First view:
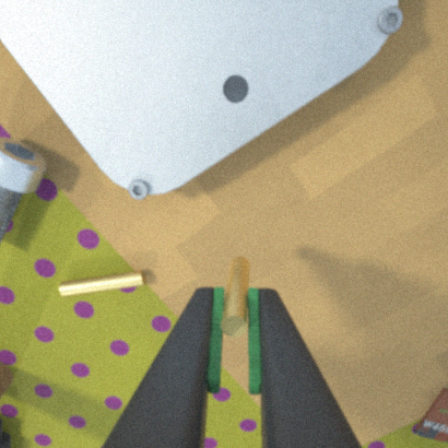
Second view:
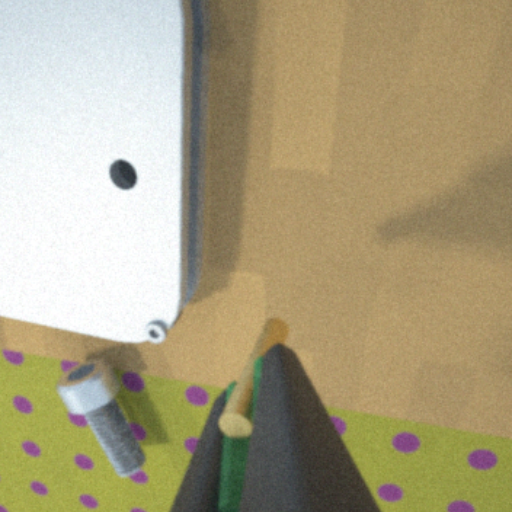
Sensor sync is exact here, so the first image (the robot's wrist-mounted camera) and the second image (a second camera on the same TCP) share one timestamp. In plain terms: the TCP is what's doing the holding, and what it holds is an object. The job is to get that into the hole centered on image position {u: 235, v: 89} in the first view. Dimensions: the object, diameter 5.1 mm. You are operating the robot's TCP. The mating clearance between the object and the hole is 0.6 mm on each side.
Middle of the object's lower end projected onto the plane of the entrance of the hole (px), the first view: [240, 248]
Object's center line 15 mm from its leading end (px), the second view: [256, 375]
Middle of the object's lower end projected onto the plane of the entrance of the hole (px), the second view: [287, 303]
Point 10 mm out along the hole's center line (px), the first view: [235, 90]
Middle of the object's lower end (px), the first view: [240, 265]
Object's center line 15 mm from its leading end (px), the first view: [237, 294]
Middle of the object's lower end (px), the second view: [276, 329]
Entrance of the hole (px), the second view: [123, 174]
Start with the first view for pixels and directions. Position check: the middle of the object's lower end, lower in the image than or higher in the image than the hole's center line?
Lower
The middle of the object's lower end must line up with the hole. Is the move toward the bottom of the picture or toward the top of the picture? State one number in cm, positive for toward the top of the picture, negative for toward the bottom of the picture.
4.19
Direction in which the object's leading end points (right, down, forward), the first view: [0.06, -0.43, 0.90]
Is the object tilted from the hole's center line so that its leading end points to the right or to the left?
Right
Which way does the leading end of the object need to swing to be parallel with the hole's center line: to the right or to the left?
Left
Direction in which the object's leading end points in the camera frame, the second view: [0.26, -0.53, 0.80]
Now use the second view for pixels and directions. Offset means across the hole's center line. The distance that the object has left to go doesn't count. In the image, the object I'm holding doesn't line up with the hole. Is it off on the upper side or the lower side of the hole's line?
lower
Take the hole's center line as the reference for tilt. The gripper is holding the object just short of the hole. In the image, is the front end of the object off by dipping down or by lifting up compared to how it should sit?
up
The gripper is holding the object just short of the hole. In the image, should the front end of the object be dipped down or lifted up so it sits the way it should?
down
